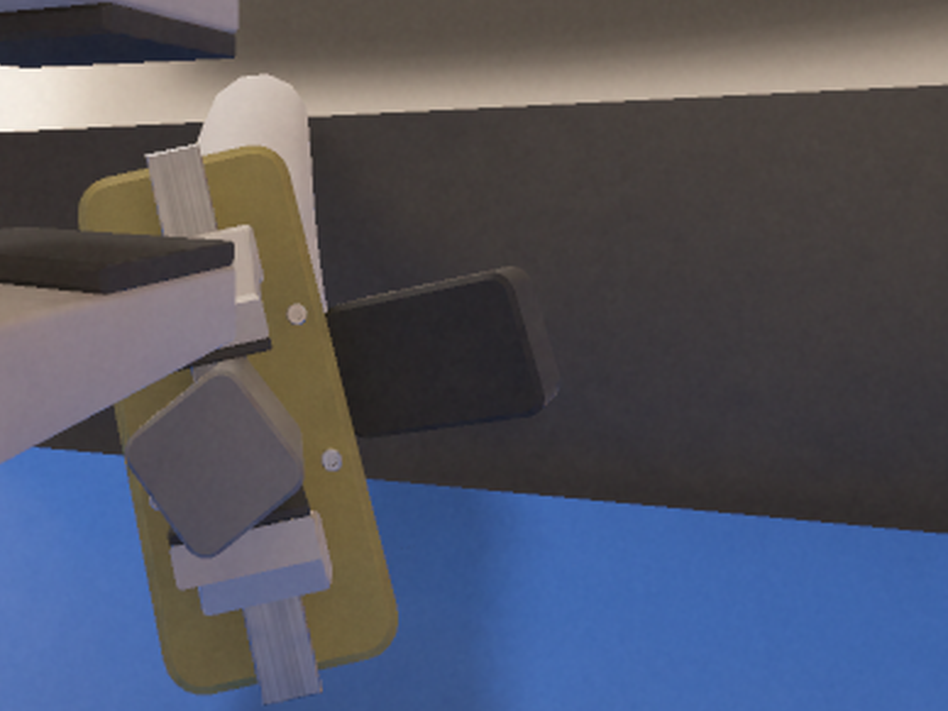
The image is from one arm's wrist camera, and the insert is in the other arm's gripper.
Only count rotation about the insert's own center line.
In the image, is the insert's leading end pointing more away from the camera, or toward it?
toward
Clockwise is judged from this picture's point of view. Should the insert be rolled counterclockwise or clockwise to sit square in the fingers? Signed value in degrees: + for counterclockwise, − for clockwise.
-25
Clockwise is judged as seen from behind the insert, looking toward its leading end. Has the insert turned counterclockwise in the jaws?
no
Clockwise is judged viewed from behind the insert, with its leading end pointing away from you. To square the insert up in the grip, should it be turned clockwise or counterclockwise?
counterclockwise
